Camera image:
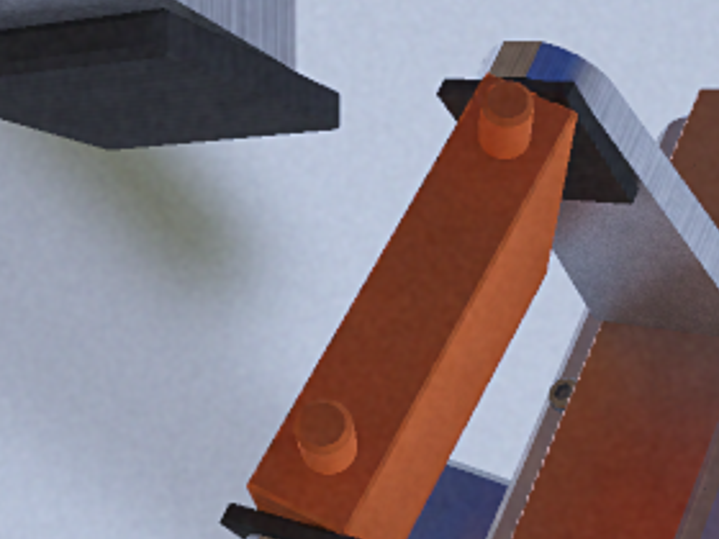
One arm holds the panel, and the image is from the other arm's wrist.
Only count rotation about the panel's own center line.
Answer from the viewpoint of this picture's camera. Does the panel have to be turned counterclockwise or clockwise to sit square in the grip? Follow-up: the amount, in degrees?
3.7° counterclockwise
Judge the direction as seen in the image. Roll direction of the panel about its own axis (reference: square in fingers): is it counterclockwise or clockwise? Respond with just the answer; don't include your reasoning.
Clockwise
